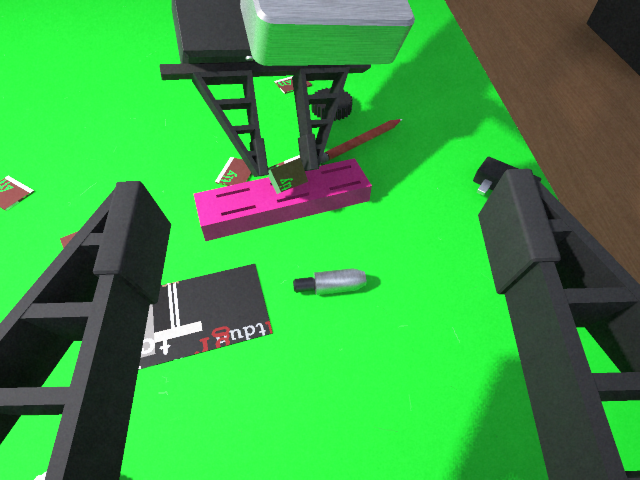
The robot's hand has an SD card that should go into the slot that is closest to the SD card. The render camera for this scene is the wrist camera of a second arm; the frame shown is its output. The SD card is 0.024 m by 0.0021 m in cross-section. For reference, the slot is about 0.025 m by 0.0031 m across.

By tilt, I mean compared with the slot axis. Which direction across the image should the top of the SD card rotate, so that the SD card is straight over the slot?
Right

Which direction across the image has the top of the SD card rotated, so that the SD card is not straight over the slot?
Left

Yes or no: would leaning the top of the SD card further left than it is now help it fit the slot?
no

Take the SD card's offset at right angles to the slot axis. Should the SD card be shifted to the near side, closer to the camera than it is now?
Yes

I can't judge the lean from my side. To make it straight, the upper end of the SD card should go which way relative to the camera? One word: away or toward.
away
